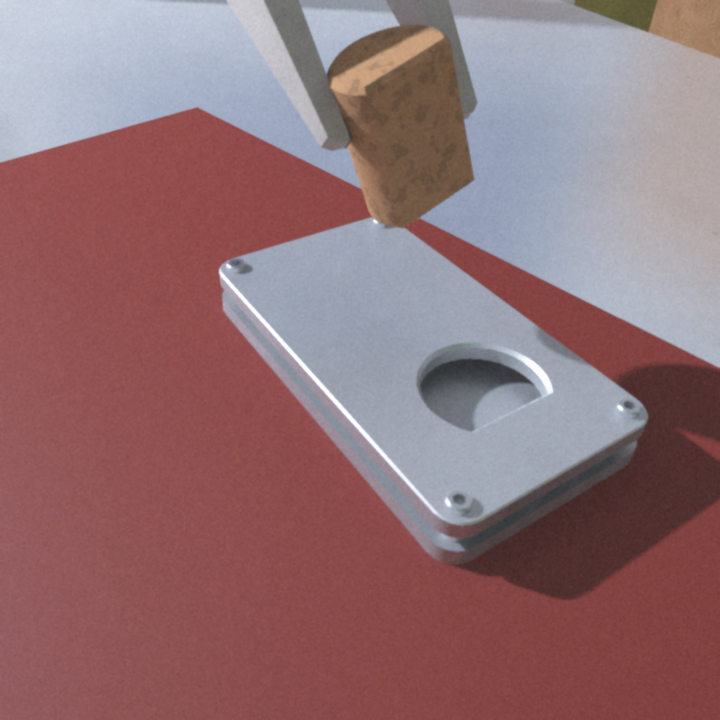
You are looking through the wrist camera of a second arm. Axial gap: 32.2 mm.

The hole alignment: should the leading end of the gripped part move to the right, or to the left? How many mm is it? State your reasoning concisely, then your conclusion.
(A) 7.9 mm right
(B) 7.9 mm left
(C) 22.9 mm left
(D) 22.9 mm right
Bottom at [421, 195], hole at [484, 385]
Gap along the axis ≈ 32.2 mm
Pushed straight in, it lands at [410, 297]
Its miss has a component of 85.7 px to the left
Scale that way ≈ 3.74 px/mm
Offset = 85.7 / 3.74 = 22.9 mm
Answer: D
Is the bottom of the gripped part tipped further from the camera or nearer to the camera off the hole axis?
further
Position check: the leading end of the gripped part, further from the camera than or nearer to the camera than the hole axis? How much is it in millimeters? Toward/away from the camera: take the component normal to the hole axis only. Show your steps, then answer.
Bottom at [421, 195], hole at [484, 385]
Gap along the axis ≈ 32.2 mm
Pushed straight in, it lands at [410, 297]
Its miss has a component of 76.0 px further from the camera
Scale that way ≈ 2.29 px/mm
Offset = 76.0 / 2.29 = 33.2 mm
Answer: further, 33.2 mm
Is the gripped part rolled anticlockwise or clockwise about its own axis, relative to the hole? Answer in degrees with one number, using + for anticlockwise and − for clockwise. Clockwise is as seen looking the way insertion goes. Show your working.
Across its bottom, its midline runs from [382, 221] to [458, 170]
Matched to the hole, that would run from [382, 221] to [458, 170]
So it's rolled about 0°
Answer: 0
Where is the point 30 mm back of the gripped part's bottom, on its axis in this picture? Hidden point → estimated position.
[394, 89]
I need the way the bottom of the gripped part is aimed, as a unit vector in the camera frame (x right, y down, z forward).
[0.26, 0.64, 0.72]
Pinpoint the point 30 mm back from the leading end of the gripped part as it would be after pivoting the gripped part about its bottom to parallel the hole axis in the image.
[433, 76]
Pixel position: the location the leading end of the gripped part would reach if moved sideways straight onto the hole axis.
[506, 277]
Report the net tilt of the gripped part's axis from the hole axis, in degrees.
19°
